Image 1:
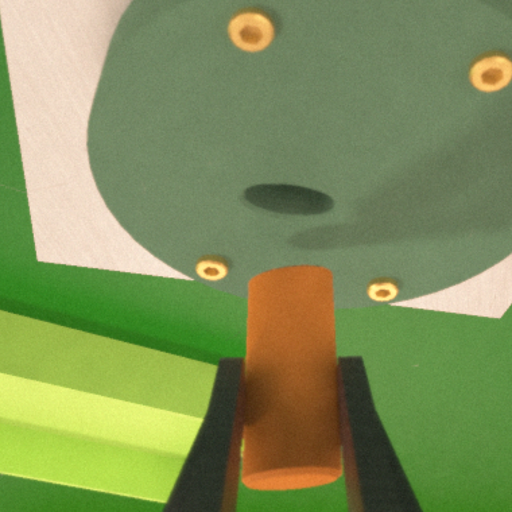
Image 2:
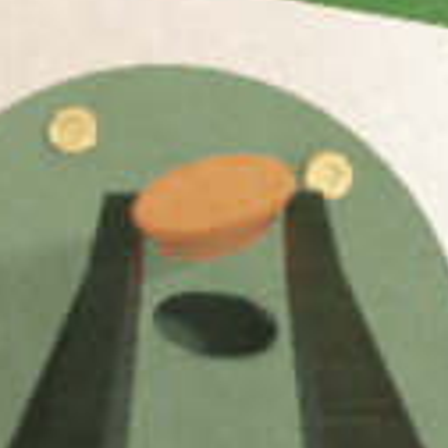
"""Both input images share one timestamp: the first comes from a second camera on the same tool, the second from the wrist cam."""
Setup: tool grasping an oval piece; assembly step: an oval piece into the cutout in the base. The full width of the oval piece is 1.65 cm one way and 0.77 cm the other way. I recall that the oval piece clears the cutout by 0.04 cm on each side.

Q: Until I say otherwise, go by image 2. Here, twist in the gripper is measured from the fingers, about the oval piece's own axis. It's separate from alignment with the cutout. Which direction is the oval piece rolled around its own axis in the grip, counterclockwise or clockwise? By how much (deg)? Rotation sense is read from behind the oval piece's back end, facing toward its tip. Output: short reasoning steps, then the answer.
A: Across its tip, its midline runs from (161, 242) to (266, 216)
Square in the fingers, that would run from (160, 229) to (268, 228)
So it's rolled about 13° counterclockwise
=> 13° counterclockwise
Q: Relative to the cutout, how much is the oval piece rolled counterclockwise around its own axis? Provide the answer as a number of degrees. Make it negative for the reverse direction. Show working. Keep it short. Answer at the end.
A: Across its tip, its midline runs from (161, 242) to (266, 216)
Matched to the cutout, that would run from (161, 219) to (267, 238)
So it's rolled about 24° counterclockwise
=> 24
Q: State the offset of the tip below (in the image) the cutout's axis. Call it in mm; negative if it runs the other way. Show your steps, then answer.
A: Tip at (214, 229), cutout at (215, 324)
Gap along the axis ≈ 8.0 mm
Pushed straight in, it lands at (212, 233)
Its miss has a component of 90.4 px up in the image
Scale that way ≈ 7.41 px/mm
Offset = 90.4 / 7.41 = 12.2 mm
=> -12.2
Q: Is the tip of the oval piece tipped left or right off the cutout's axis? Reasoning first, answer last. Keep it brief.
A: Tip at (214, 229)
30 mm back along its center line: (214, 206)
If it were straight, that would be at (224, 205)
The difference has a component of 10.5 px left
At about 9.25 px/mm, that's 10.5 / 9.25 = 1.1 mm
Its back end leans asin(1.1 / 30) = 2° that way, so its tip points right
=> right
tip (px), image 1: (290, 275)
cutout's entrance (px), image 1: (289, 202)
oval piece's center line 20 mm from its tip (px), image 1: (290, 367)
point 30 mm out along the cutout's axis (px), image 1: (283, 343)
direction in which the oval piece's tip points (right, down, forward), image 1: [-0.02, -0.78, 0.62]
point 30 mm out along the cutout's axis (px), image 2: (226, 323)
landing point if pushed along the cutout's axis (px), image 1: (291, 242)
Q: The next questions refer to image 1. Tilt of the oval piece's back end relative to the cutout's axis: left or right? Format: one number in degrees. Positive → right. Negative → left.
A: 2
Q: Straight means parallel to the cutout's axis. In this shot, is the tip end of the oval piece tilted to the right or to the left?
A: It's tilted to the left.
